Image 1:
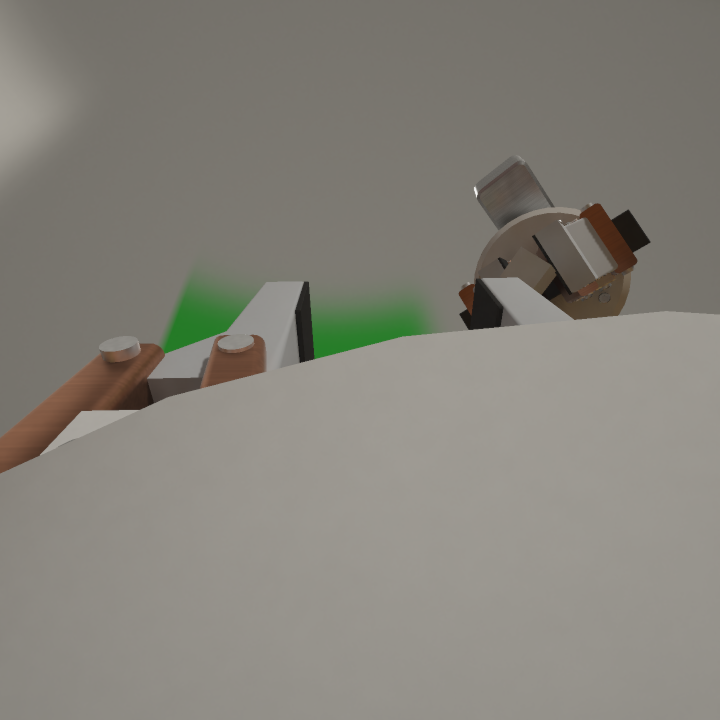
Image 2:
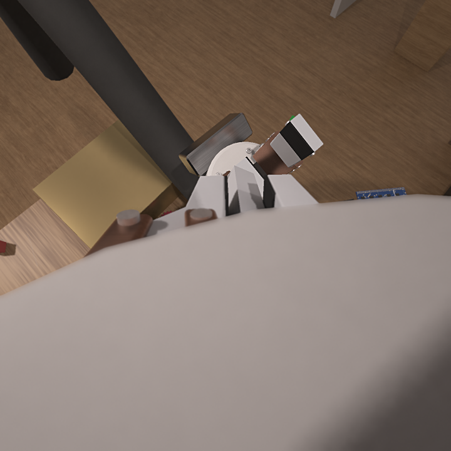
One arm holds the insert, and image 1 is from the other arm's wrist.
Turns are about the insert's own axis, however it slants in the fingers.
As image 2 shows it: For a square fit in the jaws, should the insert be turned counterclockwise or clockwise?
counterclockwise
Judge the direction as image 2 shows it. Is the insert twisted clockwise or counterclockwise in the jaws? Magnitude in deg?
24° clockwise
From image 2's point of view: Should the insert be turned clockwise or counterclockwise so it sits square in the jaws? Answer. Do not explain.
counterclockwise
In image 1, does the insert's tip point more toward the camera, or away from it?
toward
